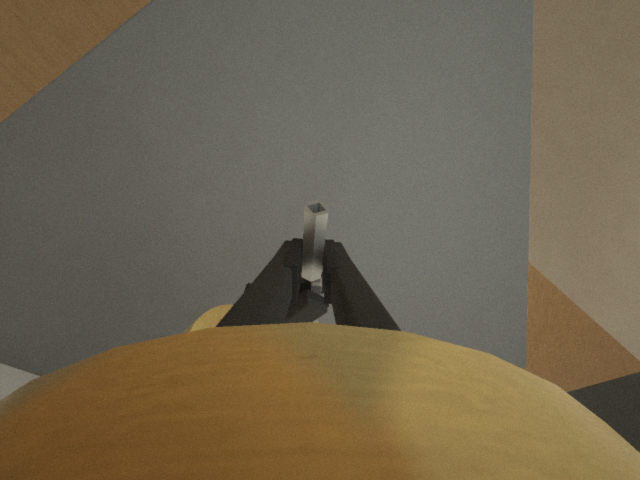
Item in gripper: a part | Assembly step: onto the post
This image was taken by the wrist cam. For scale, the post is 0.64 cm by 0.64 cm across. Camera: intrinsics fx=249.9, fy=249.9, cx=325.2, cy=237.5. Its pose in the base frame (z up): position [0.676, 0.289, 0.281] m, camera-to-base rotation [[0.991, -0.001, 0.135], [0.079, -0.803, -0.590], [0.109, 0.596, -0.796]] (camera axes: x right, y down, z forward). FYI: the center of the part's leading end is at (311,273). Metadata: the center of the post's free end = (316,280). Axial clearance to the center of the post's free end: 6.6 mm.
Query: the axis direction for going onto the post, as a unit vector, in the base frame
[0.00, -1.00, -0.08]

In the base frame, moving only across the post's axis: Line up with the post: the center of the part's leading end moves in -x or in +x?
+x

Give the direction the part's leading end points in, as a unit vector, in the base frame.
[0.00, -1.00, -0.08]

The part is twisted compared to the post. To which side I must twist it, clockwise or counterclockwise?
Clockwise

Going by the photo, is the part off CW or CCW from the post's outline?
It's off 29° CCW.

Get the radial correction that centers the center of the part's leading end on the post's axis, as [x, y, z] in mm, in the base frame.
[3.7, 0.0, -0.4]

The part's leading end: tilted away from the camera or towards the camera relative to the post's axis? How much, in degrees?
0°

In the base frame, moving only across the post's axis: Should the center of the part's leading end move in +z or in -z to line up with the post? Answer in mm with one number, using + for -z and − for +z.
0

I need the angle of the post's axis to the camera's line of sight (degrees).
40

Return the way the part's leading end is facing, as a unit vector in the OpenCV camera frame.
[-0.09, 0.75, 0.65]

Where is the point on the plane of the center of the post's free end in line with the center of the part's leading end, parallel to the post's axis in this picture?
(310,280)
